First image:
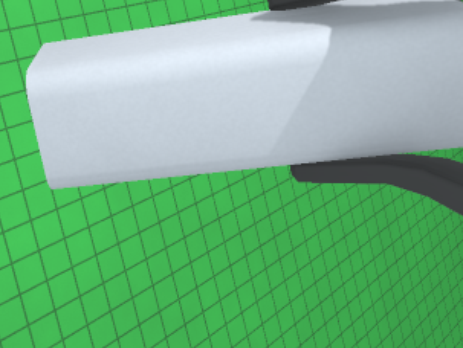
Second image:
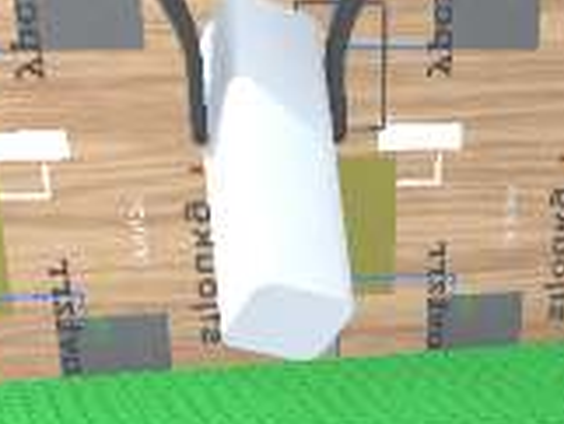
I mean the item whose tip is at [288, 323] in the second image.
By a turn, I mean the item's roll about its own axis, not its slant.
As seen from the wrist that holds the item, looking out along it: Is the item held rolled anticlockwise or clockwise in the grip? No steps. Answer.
Anticlockwise

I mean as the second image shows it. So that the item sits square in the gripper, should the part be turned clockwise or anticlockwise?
Anticlockwise

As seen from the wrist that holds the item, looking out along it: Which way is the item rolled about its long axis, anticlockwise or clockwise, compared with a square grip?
Anticlockwise

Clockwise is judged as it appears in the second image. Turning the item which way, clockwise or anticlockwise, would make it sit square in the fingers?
Anticlockwise
